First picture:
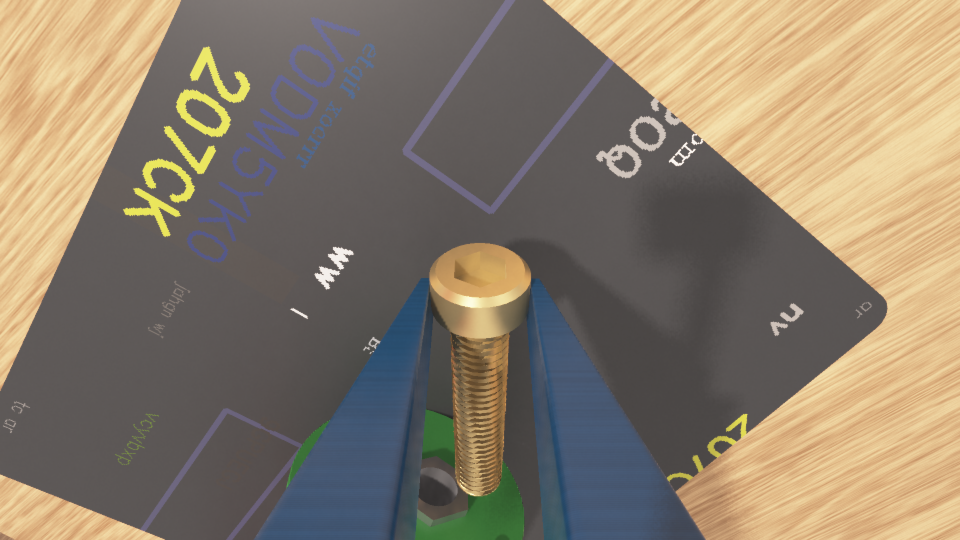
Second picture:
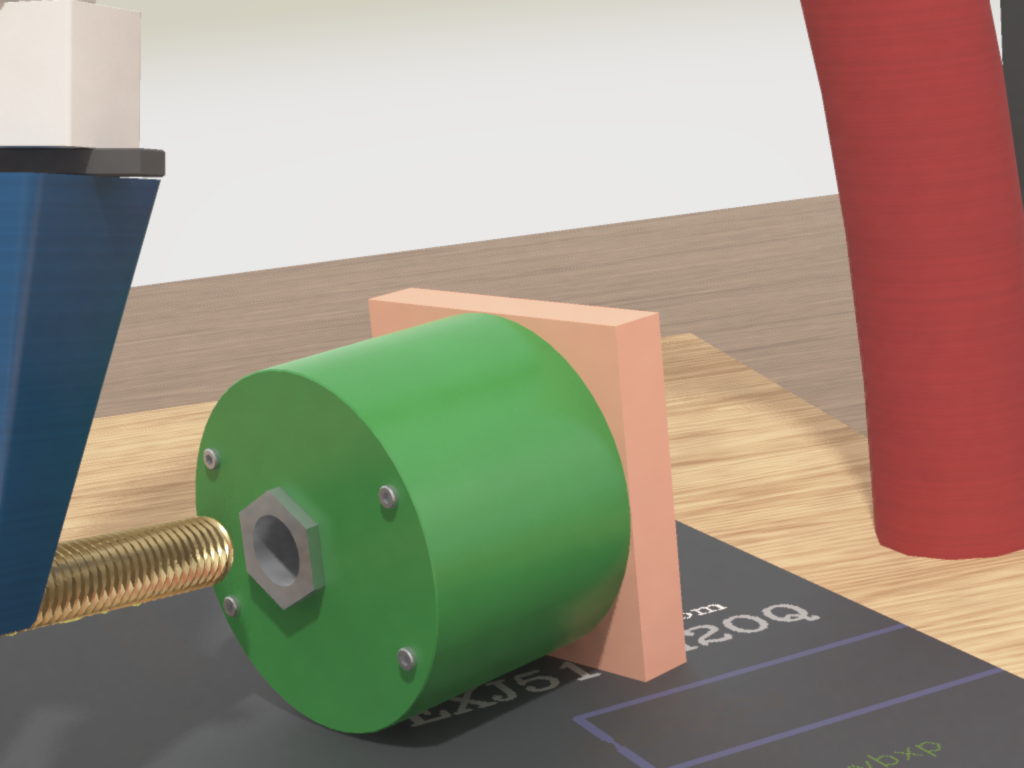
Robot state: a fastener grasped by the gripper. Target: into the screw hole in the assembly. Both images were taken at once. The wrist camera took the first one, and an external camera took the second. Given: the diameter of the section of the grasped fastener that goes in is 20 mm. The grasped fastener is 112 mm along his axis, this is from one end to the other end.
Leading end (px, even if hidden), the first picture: (478, 476)
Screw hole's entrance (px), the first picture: (434, 486)
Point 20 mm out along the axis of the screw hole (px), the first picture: (448, 453)
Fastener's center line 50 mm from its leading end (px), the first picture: (479, 401)
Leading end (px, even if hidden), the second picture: (206, 550)
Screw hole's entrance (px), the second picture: (275, 550)
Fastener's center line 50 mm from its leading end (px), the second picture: (87, 576)
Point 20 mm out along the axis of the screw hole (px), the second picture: (217, 572)
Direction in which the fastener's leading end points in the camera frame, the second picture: [0.47, -0.06, 0.88]
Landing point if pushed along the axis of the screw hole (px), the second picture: (240, 538)
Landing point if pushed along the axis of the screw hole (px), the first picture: (470, 494)
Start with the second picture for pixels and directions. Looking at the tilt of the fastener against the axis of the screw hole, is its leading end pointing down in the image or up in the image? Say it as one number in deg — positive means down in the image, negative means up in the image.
+4
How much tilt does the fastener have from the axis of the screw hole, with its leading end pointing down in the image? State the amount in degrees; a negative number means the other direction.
+4
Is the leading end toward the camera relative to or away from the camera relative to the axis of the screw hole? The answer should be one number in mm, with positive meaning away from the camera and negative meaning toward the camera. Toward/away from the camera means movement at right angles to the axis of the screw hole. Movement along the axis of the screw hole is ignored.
+14.9
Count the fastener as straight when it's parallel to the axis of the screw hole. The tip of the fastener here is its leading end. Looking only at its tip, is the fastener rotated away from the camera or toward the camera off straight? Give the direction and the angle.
Away from the camera, 21°
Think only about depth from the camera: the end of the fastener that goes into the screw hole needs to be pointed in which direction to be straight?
Toward the camera
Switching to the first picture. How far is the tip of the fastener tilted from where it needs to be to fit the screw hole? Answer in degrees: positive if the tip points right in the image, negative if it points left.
+13°
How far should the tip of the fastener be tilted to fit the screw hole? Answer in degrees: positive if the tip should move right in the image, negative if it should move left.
-13°
